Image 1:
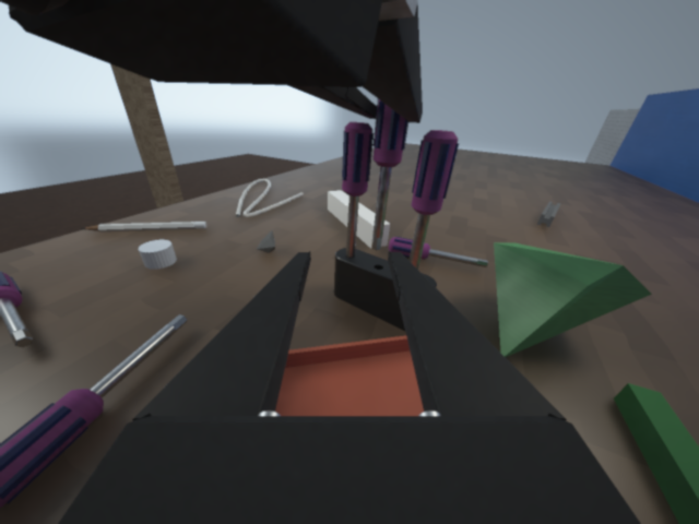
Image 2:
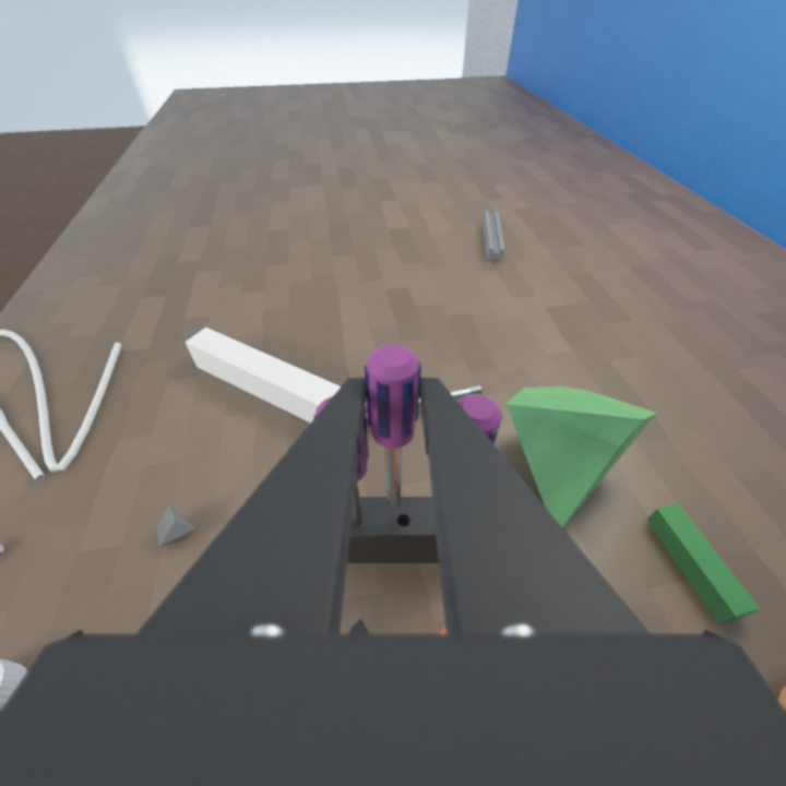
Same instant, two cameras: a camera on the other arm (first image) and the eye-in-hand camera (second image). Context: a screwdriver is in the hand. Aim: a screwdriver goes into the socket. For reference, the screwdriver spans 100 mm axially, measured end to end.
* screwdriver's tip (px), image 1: (376, 248)
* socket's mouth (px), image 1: (378, 267)
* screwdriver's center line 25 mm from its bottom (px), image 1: (380, 215)
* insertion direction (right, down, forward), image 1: [-0.06, 0.86, 0.51]
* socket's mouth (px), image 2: (403, 520)
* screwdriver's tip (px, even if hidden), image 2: (393, 503)
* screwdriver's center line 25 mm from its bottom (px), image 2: (393, 477)
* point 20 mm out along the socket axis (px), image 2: (404, 502)
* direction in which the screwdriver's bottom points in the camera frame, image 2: [0.00, 0.68, 0.73]
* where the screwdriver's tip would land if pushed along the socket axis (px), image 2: (393, 514)
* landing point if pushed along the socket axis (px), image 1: (374, 263)
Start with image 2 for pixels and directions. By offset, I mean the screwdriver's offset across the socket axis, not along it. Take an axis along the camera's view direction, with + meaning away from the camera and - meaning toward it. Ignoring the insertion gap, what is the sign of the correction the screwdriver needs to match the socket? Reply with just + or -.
-
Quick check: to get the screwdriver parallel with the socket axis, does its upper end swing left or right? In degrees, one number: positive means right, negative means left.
0
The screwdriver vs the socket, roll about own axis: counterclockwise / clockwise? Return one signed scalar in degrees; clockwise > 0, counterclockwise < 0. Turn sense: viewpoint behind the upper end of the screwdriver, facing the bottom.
0
